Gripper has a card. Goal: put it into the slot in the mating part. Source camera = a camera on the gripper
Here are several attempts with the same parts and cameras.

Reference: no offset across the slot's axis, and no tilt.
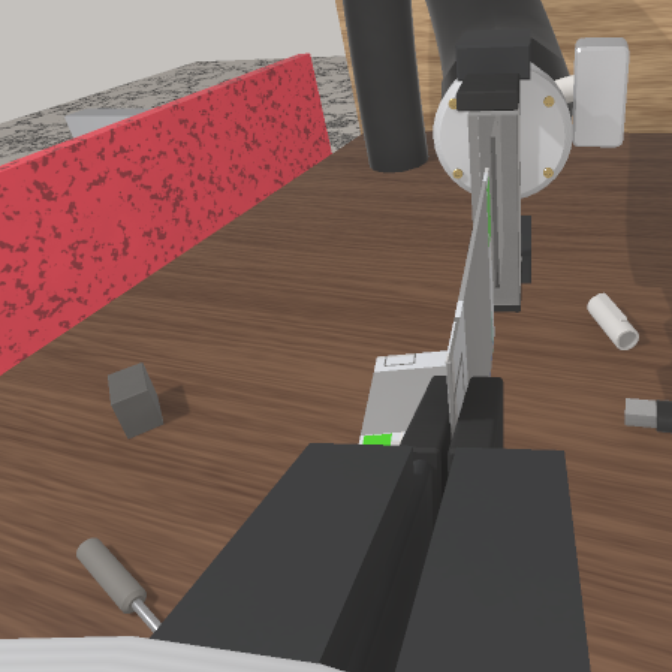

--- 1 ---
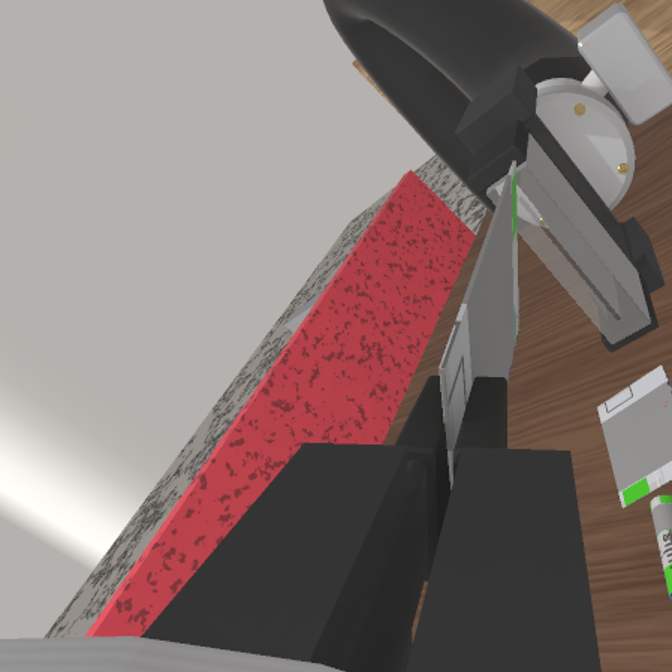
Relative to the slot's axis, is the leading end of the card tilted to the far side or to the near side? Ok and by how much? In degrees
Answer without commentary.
near side, 1.3°
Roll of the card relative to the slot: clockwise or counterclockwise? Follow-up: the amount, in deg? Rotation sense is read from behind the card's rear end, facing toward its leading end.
clockwise, 36.8°
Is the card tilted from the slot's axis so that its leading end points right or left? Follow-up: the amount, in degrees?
right, 4.0°
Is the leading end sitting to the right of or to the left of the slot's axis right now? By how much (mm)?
left, 16.7 mm
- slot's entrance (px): (571, 261)
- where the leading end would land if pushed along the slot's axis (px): (518, 223)

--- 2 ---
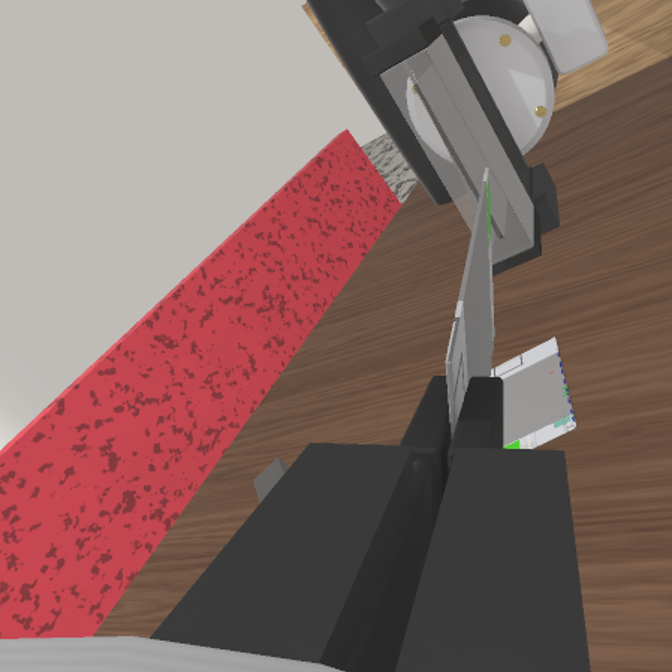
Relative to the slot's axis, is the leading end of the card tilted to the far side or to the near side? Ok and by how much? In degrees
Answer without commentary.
0.0°
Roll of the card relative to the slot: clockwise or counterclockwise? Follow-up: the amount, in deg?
clockwise, 26.0°
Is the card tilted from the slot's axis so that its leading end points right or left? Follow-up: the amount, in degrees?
0.0°
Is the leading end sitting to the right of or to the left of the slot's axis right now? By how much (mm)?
right, 14.1 mm
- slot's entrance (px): (460, 166)
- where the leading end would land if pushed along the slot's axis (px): (493, 231)

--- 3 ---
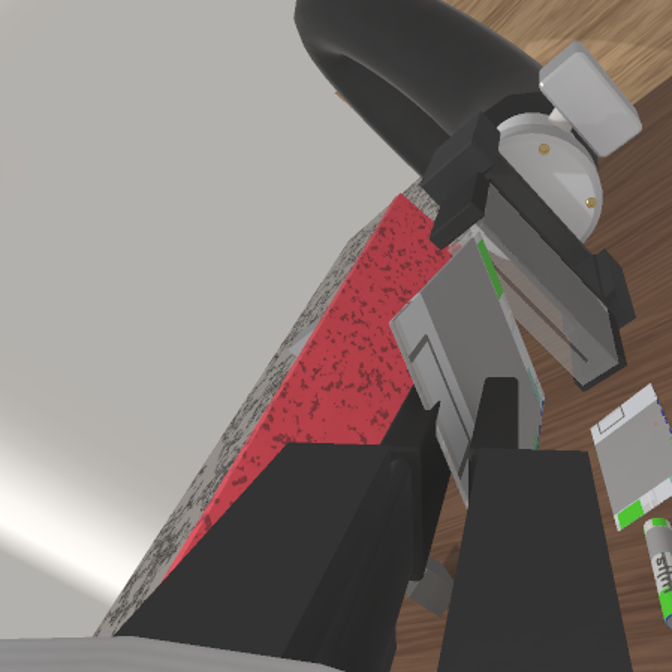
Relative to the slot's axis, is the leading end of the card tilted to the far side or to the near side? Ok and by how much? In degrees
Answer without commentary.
far side, 15.2°
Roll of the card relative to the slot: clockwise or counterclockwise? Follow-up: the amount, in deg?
clockwise, 18.8°
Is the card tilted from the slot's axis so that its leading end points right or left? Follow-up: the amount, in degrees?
right, 4.5°
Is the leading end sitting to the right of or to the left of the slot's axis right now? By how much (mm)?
left, 7.6 mm
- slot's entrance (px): (535, 309)
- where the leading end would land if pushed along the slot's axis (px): (512, 286)

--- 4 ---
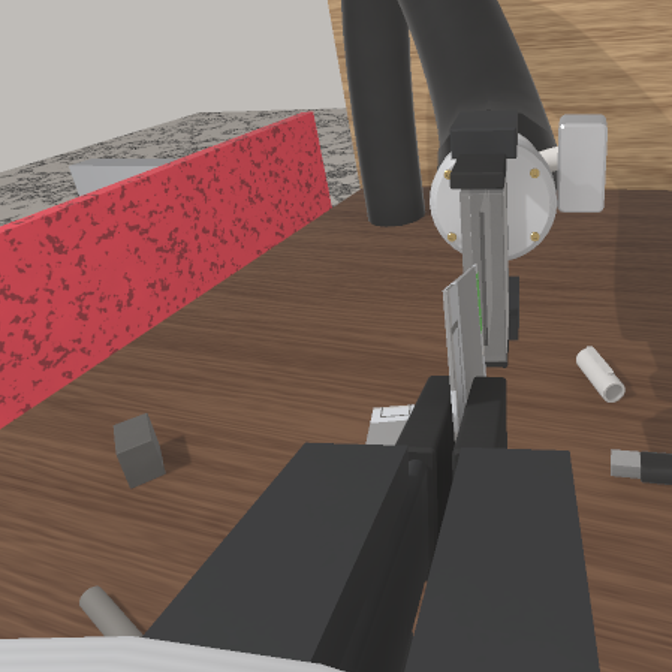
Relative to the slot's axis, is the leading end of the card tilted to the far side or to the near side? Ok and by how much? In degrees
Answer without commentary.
far side, 20.5°
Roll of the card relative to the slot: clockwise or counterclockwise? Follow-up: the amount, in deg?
counterclockwise, 4.0°
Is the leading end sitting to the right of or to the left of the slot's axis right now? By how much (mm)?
right, 2.9 mm
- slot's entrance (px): (484, 282)
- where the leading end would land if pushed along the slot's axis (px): (491, 287)

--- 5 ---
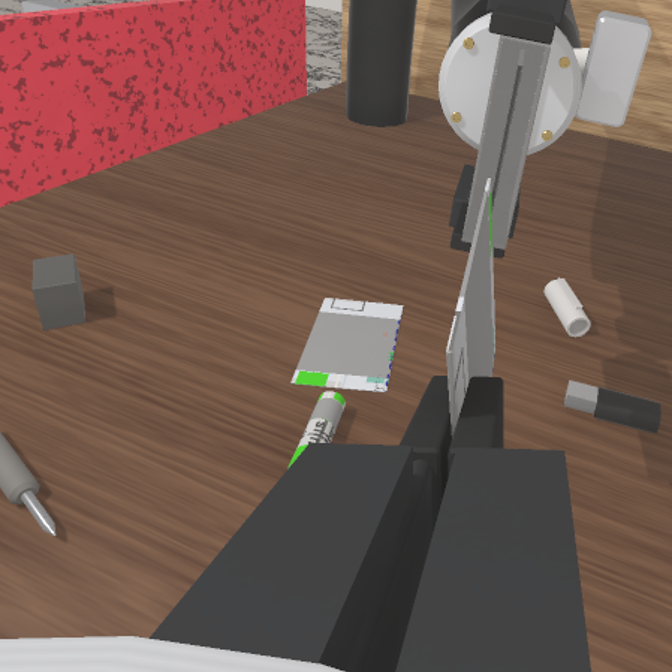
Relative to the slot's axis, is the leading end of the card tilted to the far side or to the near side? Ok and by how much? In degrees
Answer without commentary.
far side, 2.8°
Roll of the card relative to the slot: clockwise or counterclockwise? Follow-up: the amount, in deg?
counterclockwise, 12.5°
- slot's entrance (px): (502, 152)
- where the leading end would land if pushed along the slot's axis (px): (497, 224)

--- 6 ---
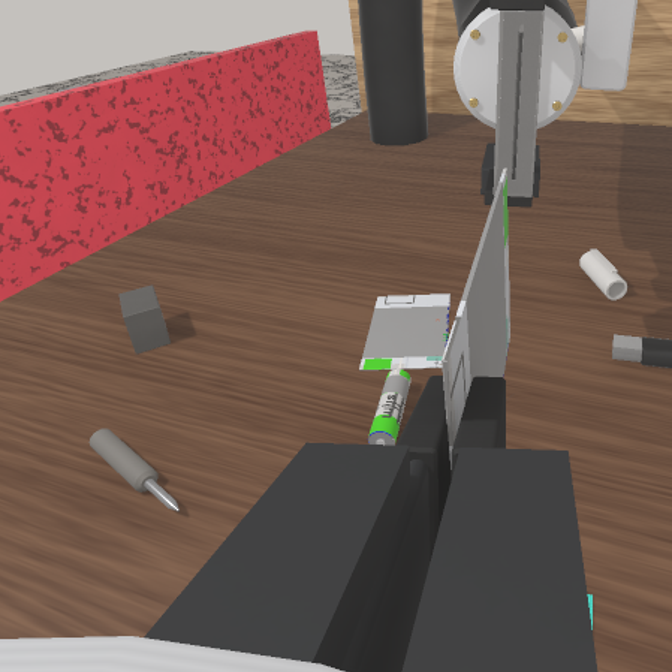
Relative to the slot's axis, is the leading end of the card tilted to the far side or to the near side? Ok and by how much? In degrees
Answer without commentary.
near side, 1.4°
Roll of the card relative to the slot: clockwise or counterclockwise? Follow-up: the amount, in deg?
counterclockwise, 3.6°
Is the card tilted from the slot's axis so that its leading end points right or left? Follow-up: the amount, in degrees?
right, 3.6°
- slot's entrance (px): (517, 110)
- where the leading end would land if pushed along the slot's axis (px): (513, 182)

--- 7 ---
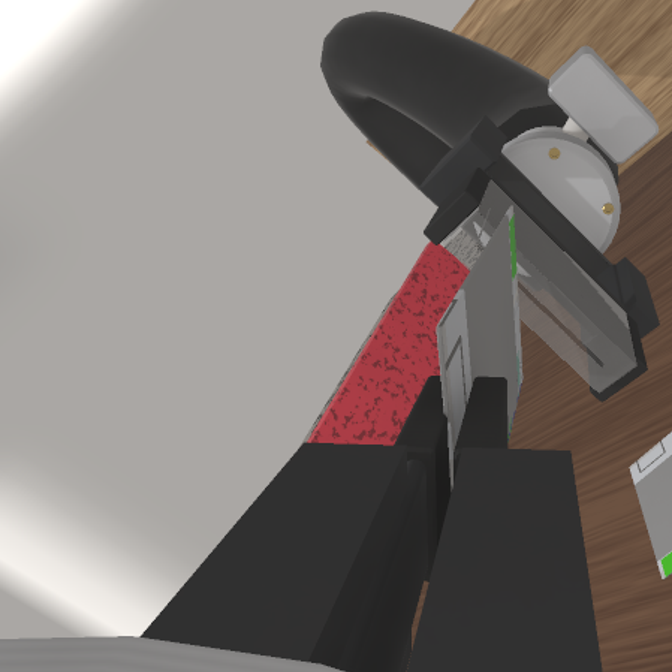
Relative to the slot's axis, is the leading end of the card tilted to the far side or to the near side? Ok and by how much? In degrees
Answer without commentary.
far side, 4.9°
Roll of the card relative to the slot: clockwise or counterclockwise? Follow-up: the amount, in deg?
clockwise, 40.8°
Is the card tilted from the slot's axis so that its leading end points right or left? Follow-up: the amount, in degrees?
right, 3.4°
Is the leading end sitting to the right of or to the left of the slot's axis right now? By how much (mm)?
left, 7.5 mm
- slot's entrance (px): (541, 306)
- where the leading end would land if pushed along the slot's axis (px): (517, 291)
